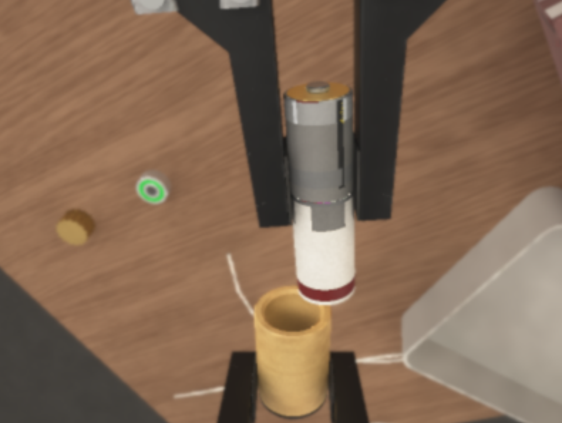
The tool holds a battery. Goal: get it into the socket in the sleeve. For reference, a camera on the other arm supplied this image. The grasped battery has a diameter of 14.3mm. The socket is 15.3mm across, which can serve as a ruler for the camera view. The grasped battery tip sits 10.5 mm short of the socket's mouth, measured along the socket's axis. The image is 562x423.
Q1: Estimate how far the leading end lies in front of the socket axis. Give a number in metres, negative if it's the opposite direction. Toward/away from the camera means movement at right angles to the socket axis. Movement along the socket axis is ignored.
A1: 0.0035
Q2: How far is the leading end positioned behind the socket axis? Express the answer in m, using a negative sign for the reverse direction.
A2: -0.0035
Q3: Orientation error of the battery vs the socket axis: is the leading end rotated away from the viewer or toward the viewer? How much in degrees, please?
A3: Toward, 4°
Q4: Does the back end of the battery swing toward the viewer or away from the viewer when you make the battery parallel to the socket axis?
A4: Toward
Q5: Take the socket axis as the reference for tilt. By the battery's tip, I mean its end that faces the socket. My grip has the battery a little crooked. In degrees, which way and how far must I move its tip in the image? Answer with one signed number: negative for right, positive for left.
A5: 4°
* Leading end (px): (326, 288)
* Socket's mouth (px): (292, 309)
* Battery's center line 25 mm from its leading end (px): (322, 200)
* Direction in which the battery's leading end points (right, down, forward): [0.07, 0.85, 0.52]
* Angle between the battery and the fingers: 0°
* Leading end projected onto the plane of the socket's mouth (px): (325, 319)
